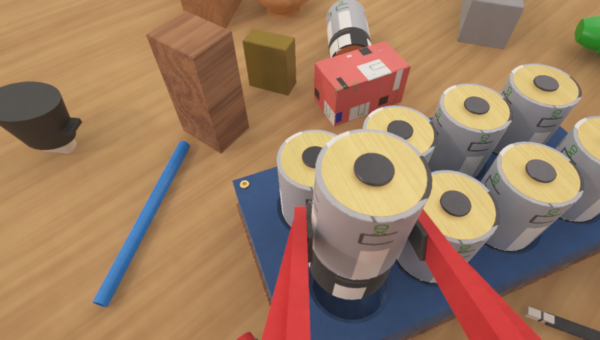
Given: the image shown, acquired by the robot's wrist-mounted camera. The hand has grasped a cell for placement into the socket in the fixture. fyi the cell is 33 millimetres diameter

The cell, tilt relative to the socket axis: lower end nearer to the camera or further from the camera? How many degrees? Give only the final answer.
1 degree nearer
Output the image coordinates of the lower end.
[348, 259]
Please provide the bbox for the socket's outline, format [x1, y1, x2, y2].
[311, 243, 387, 318]
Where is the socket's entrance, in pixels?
[349, 278]
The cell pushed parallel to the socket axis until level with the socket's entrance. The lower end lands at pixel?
[344, 274]
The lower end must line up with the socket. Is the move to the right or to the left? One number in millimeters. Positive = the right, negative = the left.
2.4
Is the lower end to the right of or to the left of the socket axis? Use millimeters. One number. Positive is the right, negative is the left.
-2.4
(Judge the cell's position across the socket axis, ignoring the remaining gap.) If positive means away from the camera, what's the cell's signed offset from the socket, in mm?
+1.4 mm
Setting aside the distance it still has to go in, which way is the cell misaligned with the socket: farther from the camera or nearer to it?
Farther
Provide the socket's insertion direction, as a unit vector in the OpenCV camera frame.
[0.02, 0.60, 0.80]
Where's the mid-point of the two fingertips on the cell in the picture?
[355, 213]
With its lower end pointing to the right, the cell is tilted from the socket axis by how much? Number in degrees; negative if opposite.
-1
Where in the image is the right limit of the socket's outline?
[387, 289]
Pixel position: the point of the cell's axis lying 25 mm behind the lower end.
[356, 230]
